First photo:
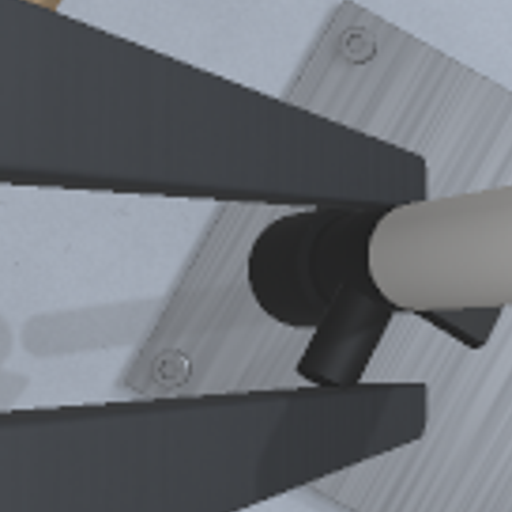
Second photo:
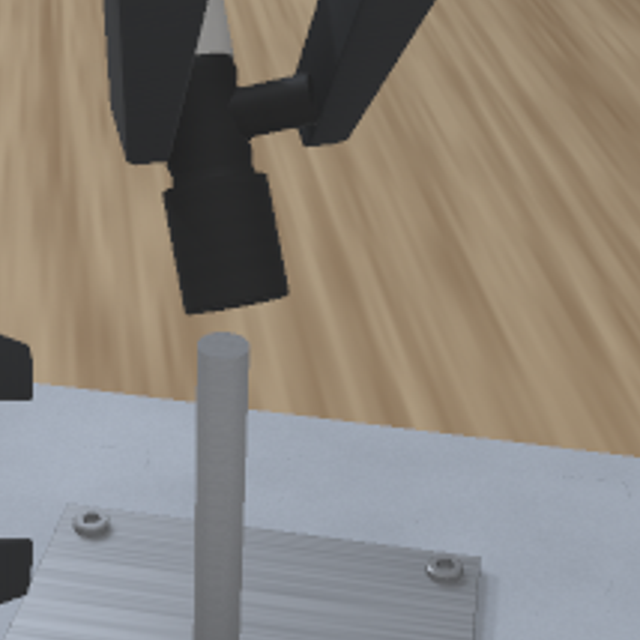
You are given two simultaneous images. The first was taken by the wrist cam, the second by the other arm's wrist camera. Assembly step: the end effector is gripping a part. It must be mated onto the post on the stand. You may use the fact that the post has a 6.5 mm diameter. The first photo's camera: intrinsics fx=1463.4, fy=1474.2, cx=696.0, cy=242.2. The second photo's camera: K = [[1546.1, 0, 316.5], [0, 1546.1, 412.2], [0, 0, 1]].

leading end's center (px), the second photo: [237, 305]
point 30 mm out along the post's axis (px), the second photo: [228, 115]
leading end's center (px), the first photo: [302, 270]
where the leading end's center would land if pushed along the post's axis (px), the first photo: [318, 271]
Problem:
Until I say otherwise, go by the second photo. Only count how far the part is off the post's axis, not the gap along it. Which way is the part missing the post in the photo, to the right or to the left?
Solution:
It's missing it to the right.
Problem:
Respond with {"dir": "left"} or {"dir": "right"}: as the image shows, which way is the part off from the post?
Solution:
{"dir": "right"}
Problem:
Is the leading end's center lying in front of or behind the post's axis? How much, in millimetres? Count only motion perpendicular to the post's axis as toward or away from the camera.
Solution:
4.5 mm in front
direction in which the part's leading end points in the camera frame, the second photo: [0.18, 0.98, 0.03]
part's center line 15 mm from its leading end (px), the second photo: [213, 179]
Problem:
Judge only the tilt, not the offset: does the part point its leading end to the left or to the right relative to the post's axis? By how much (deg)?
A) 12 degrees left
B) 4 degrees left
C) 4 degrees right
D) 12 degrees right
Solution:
D
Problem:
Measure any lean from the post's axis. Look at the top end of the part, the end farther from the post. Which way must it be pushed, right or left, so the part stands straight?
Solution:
Right
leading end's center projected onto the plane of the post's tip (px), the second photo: [235, 364]
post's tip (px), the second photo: [223, 345]
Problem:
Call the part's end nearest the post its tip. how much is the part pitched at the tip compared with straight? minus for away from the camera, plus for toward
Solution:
+32°
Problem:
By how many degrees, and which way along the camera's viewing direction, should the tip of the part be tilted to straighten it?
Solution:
32° away from the camera
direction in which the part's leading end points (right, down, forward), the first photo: [-0.60, 0.06, 0.80]
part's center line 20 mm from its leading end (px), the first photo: [379, 261]
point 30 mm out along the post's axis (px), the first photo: [302, 266]
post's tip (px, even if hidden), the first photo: [359, 271]
